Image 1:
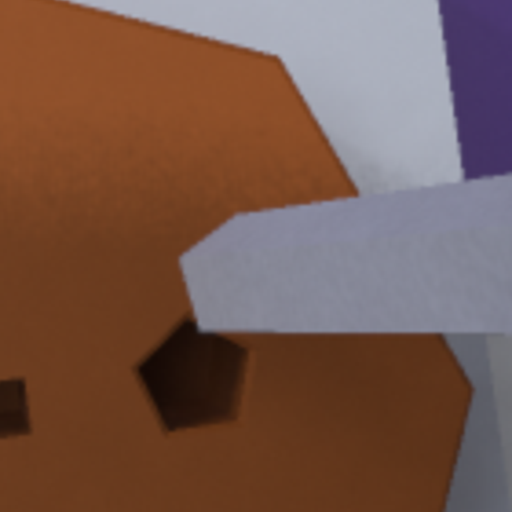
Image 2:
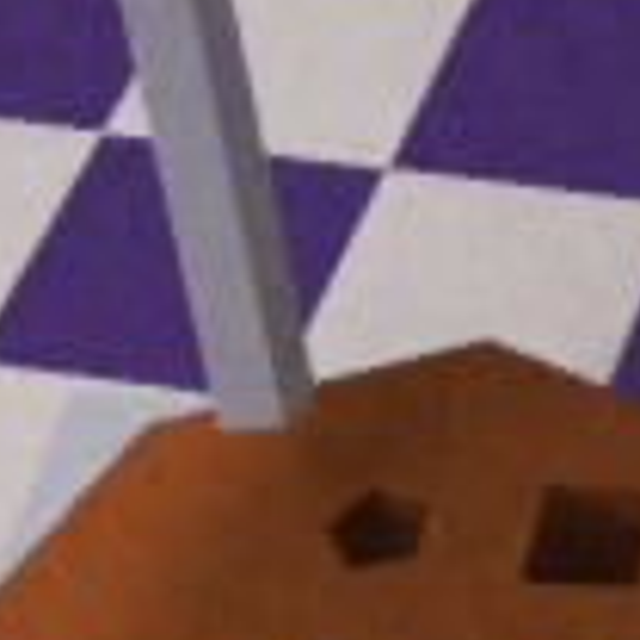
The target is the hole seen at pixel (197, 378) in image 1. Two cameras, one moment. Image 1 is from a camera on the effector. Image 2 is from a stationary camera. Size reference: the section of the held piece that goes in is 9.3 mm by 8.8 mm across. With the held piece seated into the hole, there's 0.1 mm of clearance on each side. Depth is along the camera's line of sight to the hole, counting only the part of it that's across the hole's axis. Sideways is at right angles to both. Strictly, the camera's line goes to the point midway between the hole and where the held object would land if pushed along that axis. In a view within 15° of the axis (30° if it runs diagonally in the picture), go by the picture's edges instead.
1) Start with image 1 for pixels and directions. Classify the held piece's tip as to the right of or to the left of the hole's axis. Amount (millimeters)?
Right, 1 mm
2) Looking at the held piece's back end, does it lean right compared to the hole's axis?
Yes
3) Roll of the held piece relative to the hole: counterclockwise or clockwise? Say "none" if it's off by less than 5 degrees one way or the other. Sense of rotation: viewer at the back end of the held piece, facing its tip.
Clockwise
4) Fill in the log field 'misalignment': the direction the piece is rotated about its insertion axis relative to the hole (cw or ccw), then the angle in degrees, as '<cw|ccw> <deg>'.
cw 10.0
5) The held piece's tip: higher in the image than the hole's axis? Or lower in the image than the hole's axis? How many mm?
Higher, 9 mm
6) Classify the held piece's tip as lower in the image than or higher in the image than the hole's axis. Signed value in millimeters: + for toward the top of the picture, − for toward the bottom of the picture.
9
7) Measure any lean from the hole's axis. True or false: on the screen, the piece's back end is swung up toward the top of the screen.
True
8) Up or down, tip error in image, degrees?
Down 3.2°
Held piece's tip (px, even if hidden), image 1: [233, 279]
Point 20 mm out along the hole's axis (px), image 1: [236, 402]
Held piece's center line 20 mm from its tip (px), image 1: [347, 272]
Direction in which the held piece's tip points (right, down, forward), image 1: [-0.33, 0.05, 0.94]
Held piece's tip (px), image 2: [261, 406]
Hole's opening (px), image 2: [379, 524]
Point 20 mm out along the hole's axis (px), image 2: [333, 383]
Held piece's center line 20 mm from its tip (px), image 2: [220, 221]
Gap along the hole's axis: 14 mm
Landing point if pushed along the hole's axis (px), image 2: [295, 502]
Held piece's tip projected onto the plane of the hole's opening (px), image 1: [206, 273]
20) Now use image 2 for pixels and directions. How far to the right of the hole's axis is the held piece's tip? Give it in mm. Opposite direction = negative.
-6
